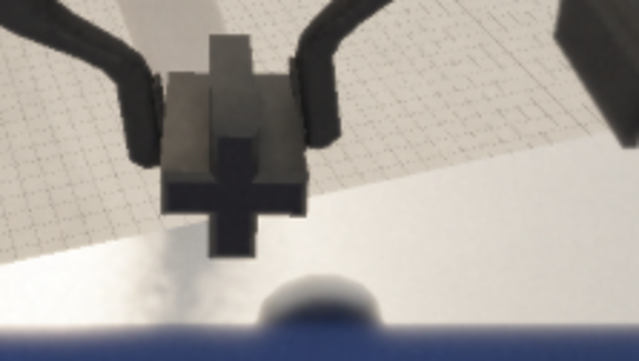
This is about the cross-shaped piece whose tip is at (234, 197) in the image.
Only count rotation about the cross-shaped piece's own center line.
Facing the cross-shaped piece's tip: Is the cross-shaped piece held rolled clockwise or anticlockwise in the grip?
Clockwise
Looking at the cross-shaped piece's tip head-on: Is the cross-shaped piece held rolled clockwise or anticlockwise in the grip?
Clockwise
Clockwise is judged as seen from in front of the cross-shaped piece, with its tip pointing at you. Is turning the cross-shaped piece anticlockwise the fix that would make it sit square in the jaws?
Yes
